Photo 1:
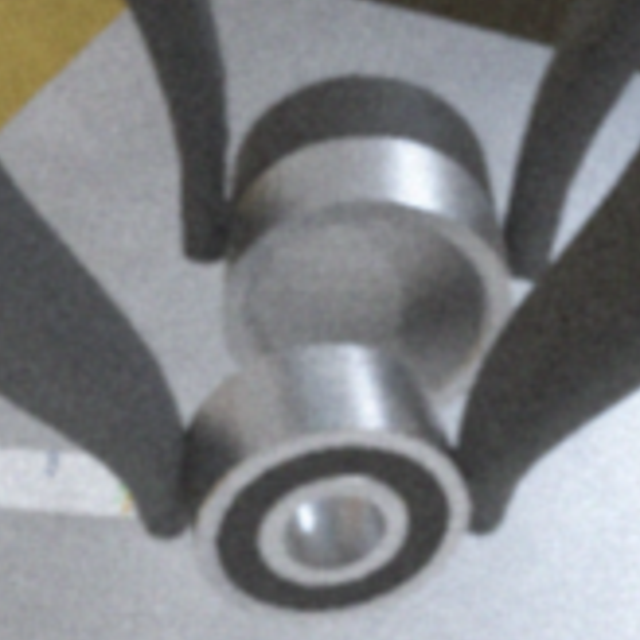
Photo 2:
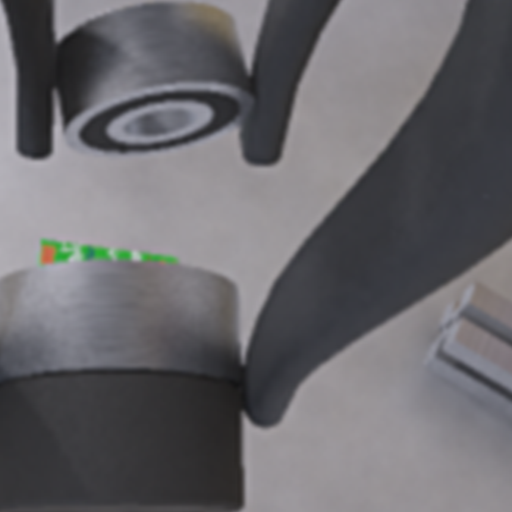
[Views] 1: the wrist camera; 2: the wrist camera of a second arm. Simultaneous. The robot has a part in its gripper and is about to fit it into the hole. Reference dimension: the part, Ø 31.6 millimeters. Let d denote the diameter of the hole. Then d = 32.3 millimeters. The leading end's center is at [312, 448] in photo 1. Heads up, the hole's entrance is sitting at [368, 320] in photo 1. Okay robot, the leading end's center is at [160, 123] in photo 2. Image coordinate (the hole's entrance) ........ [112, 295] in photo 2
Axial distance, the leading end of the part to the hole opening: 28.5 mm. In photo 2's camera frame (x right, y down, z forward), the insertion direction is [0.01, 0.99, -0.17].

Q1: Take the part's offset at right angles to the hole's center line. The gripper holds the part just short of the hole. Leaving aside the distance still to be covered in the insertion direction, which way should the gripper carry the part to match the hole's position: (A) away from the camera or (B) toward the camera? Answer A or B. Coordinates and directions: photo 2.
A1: A

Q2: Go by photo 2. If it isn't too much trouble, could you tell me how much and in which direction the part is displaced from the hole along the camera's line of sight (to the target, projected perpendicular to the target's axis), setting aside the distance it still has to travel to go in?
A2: 2.6 mm toward the camera

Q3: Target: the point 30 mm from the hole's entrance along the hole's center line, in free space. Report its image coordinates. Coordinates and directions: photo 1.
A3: [376, 476]

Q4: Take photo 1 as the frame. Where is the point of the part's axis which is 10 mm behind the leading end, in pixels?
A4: [327, 506]

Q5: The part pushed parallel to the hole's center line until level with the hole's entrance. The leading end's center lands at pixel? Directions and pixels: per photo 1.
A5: [311, 301]

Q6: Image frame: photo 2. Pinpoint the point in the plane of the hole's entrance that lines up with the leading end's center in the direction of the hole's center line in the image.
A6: [163, 291]

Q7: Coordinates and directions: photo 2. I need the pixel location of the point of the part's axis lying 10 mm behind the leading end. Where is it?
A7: [149, 68]

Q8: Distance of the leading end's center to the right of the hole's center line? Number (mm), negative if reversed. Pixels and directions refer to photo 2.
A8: 8.0

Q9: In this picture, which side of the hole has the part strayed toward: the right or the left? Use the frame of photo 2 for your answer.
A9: It has strayed toward the right.

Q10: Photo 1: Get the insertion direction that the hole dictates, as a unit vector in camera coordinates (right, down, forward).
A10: [0.00, -0.74, 0.67]

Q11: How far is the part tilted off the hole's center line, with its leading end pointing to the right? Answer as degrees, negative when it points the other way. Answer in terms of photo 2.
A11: 9

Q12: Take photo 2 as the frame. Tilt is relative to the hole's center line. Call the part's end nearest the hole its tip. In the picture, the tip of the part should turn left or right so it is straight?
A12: left

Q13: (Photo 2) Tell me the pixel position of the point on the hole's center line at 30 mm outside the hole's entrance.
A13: [111, 121]

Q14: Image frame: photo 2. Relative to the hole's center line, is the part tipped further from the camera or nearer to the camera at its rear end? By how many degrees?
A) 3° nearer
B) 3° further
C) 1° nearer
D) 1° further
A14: A

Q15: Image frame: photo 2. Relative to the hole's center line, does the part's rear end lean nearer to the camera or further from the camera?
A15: nearer
